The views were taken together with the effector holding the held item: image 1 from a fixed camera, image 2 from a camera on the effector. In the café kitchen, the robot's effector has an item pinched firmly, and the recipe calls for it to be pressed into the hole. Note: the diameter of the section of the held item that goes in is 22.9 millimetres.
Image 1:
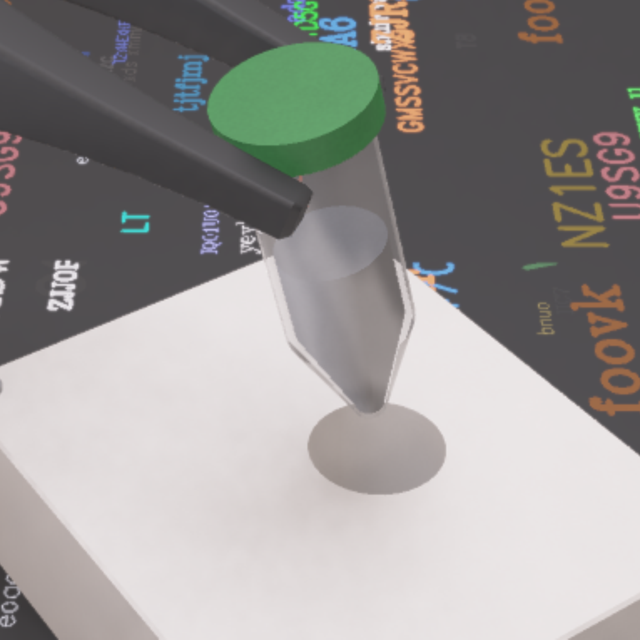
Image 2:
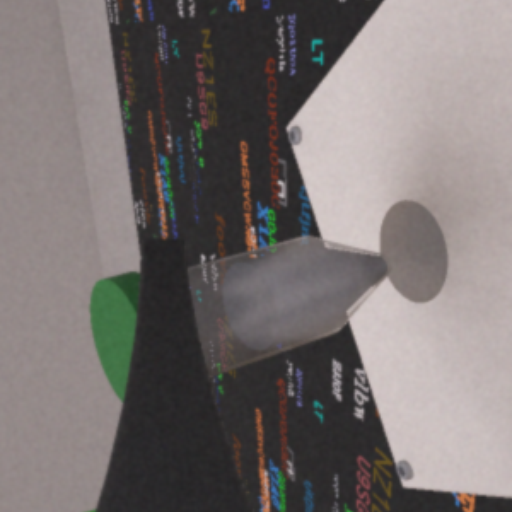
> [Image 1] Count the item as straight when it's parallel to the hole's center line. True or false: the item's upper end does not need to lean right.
false
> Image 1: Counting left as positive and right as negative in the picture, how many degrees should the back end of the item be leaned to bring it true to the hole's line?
-12°
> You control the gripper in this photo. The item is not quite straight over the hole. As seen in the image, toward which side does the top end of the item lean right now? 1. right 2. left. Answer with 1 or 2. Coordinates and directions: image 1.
2
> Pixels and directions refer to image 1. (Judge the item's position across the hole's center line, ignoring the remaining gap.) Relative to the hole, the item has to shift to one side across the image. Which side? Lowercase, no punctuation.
right
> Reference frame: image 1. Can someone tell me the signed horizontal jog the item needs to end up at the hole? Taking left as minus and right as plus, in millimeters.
+1 mm
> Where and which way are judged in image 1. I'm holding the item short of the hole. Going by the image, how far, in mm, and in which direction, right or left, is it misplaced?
1 mm, left
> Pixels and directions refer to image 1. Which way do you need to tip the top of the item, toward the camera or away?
away
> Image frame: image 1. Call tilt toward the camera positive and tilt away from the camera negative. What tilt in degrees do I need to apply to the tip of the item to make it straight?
+4°
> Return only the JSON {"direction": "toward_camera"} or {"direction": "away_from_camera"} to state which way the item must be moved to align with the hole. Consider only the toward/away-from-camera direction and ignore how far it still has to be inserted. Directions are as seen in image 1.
{"direction": "toward_camera"}
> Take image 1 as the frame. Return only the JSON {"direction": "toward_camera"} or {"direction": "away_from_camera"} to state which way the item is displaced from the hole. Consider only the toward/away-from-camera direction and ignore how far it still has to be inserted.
{"direction": "away_from_camera"}
